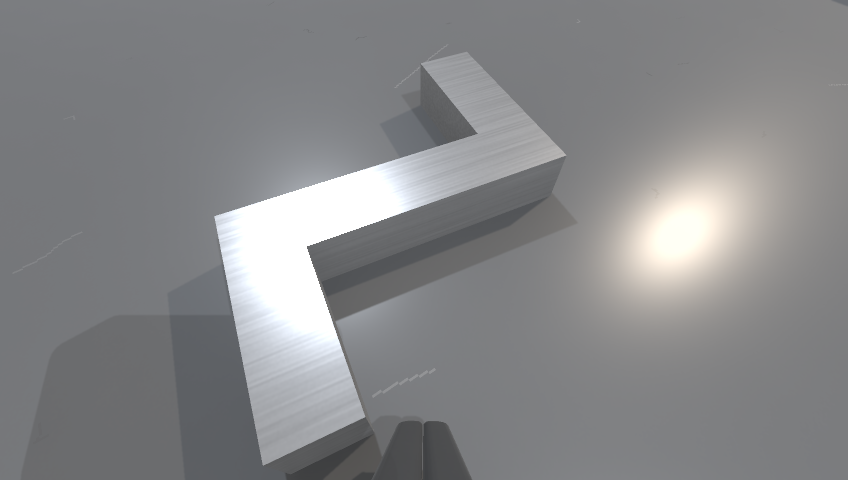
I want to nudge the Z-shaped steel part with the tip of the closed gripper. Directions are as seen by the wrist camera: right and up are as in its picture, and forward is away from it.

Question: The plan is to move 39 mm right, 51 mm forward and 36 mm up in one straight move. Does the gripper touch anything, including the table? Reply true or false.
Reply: true
